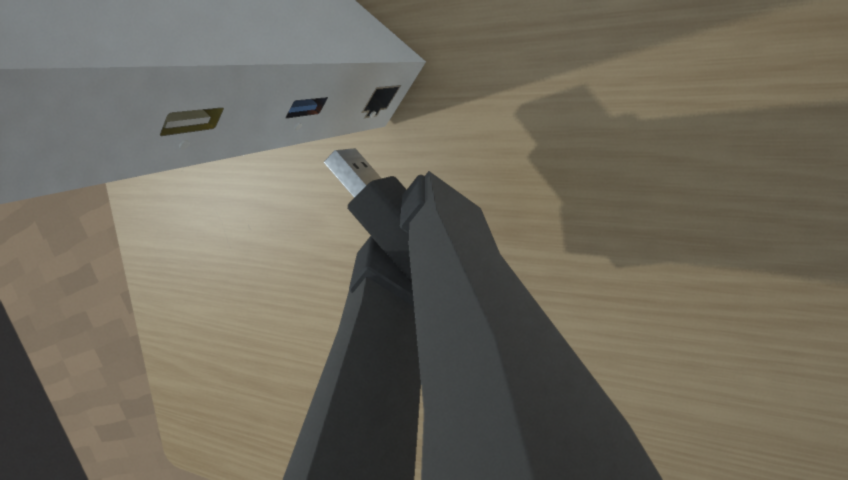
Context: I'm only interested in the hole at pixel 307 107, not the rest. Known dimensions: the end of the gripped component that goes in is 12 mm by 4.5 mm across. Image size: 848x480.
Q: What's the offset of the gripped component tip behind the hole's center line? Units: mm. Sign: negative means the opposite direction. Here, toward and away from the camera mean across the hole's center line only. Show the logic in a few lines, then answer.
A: Tip at (339, 154), hole at (307, 107)
Gap along the axis ≈ 7.2 mm
Pushed straight in, it lands at (319, 136)
Its miss has a component of 28.5 px away from the viewer
Scale that way ≈ 1.86 px/mm
Offset = 28.5 / 1.86 = 15.3 mm
Answer: 15.3
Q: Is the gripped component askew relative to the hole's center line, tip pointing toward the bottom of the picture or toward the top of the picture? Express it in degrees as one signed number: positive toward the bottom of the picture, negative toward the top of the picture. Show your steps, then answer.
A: Tip at (339, 154)
20 mm back along its center line: (391, 214)
If it were straight, that would be at (396, 207)
The difference has a component of 8.2 px toward the bottom of the picture
At about 4.05 px/mm, that's 8.2 / 4.05 = 2.0 mm
Its tail end leans asin(2.0 / 20) = 6° that way, so its tip points toward the top of the picture
Answer: -6
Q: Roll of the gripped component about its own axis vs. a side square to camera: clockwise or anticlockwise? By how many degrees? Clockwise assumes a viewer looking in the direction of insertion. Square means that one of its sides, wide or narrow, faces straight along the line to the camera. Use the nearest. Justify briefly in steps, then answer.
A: Across its tip, its midline runs from (334, 160) to (345, 148)
Square to the camera, that would run from (332, 160) to (346, 148)
So it's rolled about 21° anticlockwise
Answer: 21 deg anticlockwise
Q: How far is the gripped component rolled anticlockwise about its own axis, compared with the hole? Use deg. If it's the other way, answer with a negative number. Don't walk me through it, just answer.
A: -11
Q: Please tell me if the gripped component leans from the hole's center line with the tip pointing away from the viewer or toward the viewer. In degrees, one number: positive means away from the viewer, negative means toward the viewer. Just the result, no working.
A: -6
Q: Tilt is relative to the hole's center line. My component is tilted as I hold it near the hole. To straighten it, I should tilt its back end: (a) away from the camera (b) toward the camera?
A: b
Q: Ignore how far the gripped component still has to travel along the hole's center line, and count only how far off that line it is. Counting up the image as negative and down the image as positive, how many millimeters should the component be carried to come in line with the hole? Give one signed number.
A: -2.9 mm
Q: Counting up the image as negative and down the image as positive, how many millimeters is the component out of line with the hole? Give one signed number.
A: +2.9 mm
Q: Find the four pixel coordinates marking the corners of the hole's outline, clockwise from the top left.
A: (294, 100), (328, 96), (319, 114), (284, 118)
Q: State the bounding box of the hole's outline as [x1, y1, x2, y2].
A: [284, 96, 328, 118]
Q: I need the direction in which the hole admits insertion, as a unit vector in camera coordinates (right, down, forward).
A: [-0.72, -0.68, 0.17]
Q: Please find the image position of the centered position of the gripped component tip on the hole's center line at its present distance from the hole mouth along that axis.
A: (329, 127)
